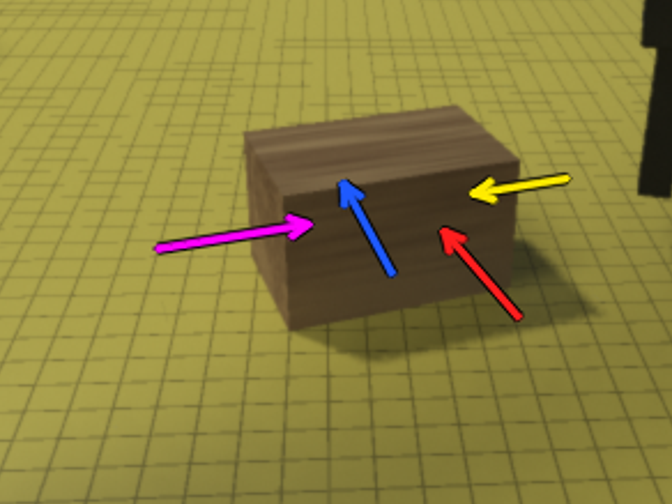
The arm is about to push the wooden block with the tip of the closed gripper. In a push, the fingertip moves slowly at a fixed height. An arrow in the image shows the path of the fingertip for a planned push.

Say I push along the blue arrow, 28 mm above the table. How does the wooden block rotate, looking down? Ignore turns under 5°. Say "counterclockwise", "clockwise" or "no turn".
clockwise
